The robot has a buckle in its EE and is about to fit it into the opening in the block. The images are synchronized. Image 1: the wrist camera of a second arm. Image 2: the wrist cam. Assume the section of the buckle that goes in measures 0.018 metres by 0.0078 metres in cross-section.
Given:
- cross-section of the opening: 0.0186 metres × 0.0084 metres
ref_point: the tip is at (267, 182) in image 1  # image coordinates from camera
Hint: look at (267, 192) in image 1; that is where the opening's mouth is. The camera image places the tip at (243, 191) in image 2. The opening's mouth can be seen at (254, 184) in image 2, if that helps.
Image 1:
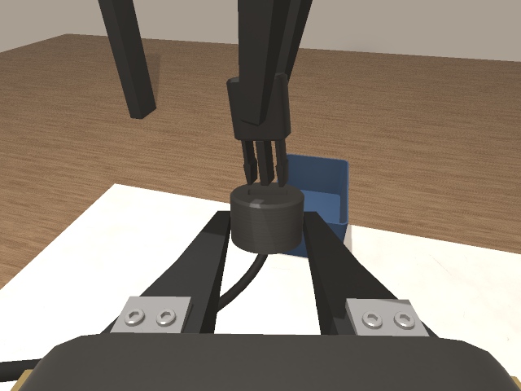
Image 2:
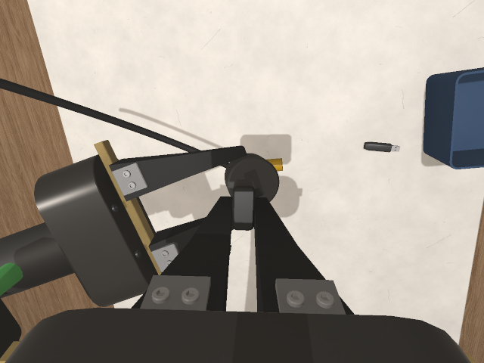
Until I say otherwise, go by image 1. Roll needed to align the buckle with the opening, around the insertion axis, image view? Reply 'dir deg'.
ccw 22
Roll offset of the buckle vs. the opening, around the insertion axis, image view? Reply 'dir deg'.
cw 22
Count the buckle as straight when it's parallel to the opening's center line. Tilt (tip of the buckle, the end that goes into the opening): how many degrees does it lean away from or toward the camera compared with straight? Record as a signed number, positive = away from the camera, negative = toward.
7°
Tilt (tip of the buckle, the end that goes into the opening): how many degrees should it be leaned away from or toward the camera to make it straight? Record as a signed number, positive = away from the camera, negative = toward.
-7°
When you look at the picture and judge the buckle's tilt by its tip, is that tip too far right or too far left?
The tip is too far right.
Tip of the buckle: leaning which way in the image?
Right
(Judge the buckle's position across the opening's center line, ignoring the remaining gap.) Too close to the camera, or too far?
Too close.
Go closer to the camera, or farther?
Farther.
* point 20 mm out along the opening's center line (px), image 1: (268, 149)
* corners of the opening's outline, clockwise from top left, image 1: (248, 189), (287, 189), (288, 195), (247, 195)
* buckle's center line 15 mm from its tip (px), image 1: (264, 148)
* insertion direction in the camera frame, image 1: [0.00, 0.94, 0.34]
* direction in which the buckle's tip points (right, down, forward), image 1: [0.11, 0.89, 0.44]
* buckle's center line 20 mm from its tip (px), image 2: (243, 198)
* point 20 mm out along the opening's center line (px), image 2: (260, 192)
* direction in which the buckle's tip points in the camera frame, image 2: [0.00, -0.15, 0.99]
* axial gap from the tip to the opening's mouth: 7 mm
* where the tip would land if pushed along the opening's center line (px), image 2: (241, 188)
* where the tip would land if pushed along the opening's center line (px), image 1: (267, 198)
